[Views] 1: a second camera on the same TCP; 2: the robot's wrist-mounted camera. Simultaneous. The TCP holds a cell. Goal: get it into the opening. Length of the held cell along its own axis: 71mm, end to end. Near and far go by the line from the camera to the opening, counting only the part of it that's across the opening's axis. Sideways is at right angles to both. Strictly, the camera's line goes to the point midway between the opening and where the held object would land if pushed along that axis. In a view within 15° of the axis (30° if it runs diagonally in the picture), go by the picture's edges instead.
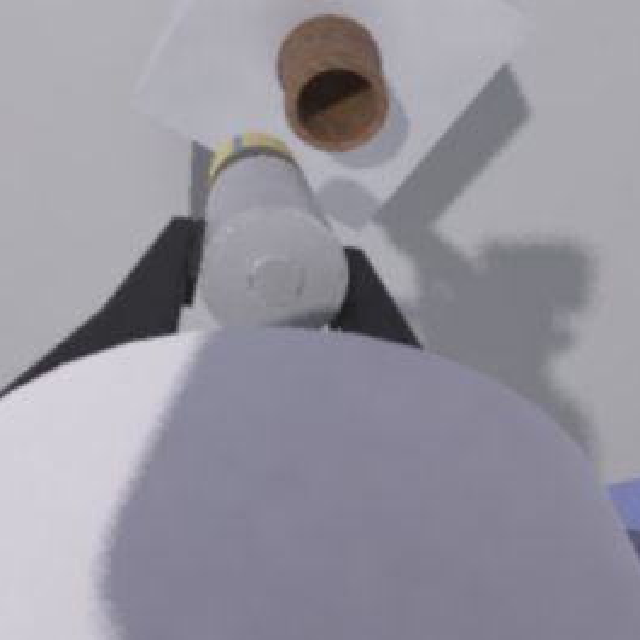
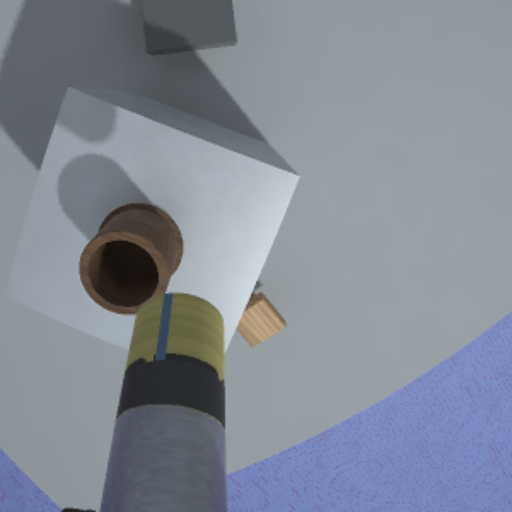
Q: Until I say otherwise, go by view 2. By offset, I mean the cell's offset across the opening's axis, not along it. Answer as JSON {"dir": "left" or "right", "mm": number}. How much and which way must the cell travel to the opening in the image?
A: {"dir": "left", "mm": 19.4}
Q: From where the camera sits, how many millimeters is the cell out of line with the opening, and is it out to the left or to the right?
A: 19.4 mm, to the right
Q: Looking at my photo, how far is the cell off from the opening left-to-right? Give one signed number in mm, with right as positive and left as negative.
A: +19.4 mm
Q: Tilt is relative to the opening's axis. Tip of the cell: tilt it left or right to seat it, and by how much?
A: Right by 7°
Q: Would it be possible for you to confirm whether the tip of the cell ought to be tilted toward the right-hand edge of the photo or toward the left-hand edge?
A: It ought to be tilted toward the right-hand edge.
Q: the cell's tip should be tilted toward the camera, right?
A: no
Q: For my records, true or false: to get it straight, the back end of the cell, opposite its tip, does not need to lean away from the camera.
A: True
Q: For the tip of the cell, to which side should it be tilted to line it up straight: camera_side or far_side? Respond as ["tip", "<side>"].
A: ["tip", "far_side"]
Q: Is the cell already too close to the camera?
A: Yes
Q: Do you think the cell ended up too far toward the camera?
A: Yes
